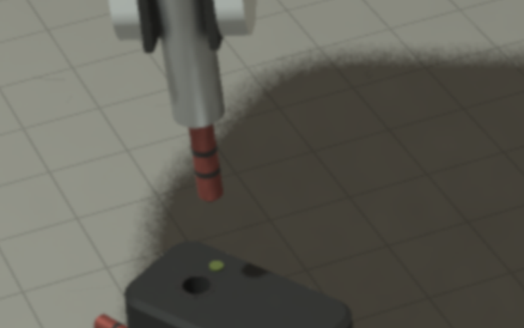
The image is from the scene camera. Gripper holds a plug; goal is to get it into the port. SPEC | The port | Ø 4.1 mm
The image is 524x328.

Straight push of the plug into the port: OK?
Not yet. Swing the plug's rear end 4° right, pivoting on its tip. Shift the plug 2.9 mm left. Then push it straight in.
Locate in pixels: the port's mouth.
(196, 285)
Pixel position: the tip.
(211, 196)
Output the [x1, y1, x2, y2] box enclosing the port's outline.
[182, 276, 210, 294]
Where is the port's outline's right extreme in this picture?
(210, 284)
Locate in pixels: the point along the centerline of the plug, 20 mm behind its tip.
(193, 75)
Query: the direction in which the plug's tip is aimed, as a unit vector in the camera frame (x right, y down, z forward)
[0.15, 0.82, 0.55]
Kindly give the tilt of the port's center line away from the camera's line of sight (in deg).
50
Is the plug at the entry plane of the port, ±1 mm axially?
No
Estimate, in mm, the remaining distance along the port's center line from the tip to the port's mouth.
15.7 mm
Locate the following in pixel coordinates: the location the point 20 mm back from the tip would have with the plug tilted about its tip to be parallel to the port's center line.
(204, 76)
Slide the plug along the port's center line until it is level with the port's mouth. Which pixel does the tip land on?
(216, 284)
